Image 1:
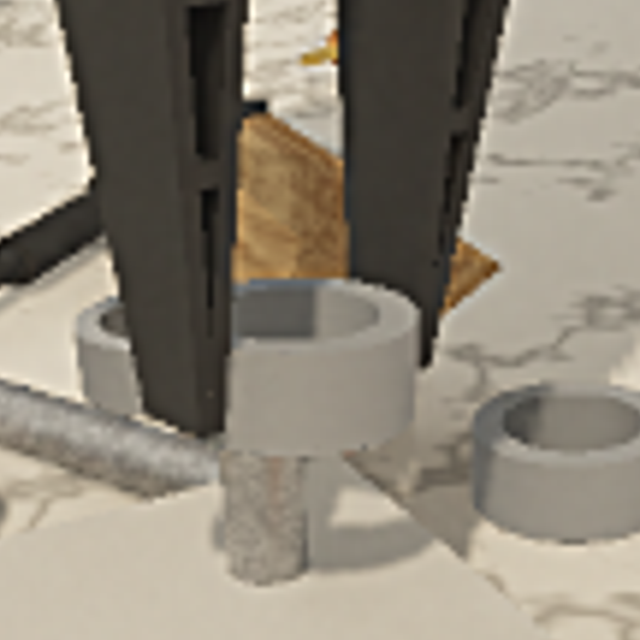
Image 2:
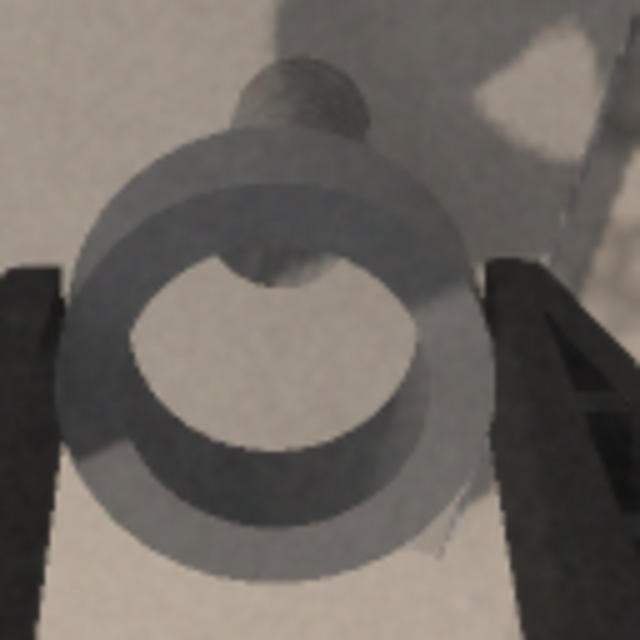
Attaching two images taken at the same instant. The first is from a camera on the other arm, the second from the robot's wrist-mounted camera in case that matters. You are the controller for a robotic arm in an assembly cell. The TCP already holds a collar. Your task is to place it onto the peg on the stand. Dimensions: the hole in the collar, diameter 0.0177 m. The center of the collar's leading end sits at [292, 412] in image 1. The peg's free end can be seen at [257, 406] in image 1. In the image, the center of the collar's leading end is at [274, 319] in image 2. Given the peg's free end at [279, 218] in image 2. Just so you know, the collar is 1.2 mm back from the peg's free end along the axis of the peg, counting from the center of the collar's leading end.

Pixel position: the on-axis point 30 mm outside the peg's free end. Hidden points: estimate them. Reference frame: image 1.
[237, 129]

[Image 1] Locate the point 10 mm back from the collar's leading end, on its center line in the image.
[293, 320]

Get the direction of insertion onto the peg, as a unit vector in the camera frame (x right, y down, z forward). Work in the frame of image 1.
[0.10, 0.88, 0.46]

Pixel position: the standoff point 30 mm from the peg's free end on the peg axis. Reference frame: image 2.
[232, 424]

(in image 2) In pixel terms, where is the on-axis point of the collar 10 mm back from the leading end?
[274, 384]

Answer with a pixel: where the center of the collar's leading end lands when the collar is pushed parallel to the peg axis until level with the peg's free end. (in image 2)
[275, 312]

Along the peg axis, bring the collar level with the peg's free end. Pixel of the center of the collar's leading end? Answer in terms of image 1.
[293, 423]

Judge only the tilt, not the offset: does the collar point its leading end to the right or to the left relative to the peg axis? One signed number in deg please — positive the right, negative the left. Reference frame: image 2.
-5

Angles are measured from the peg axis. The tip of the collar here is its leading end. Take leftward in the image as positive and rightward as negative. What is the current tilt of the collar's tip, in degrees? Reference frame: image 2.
5°

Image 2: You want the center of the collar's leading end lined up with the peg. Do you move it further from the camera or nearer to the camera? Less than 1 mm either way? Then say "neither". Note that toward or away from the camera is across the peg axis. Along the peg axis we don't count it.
Nearer

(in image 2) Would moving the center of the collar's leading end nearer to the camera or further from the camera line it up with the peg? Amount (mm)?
6 mm nearer

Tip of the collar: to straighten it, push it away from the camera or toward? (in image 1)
Away
